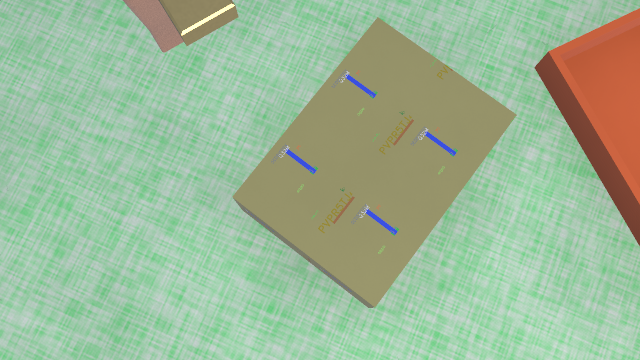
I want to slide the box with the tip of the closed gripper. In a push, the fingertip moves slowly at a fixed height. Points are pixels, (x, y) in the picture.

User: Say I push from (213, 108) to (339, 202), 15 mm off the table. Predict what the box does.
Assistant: It slides, and turns counterclockwise by about 30° (seen from above).
